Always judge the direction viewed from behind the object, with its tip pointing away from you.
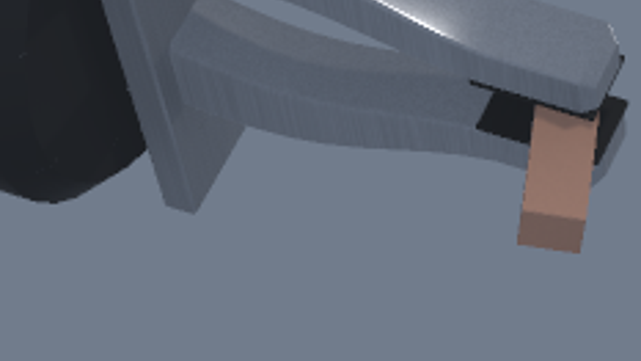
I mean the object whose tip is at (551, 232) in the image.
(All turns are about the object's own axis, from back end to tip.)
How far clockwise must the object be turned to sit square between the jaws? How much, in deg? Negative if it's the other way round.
10
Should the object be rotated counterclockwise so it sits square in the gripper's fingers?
No
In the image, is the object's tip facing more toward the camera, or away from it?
Toward
